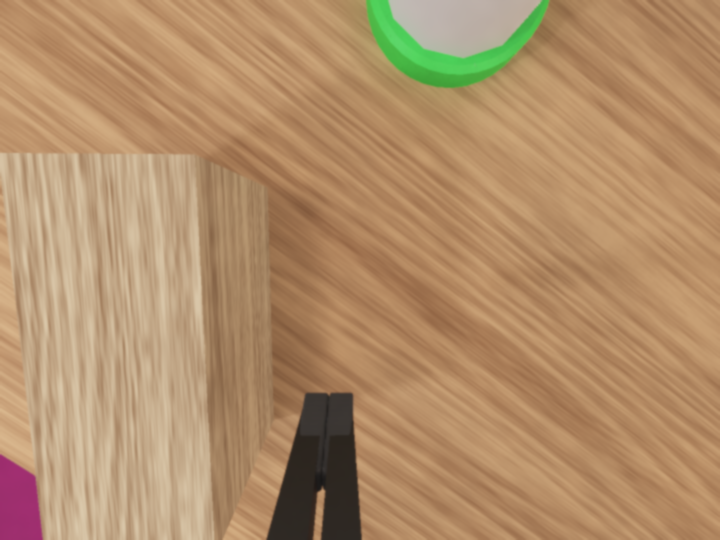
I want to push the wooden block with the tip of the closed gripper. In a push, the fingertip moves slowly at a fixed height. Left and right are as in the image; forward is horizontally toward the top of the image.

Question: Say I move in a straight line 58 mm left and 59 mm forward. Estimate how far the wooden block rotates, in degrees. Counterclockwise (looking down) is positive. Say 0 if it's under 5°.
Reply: 21

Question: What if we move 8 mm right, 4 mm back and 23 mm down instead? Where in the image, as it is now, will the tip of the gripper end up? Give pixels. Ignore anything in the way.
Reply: (351, 382)

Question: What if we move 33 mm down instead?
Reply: (334, 366)
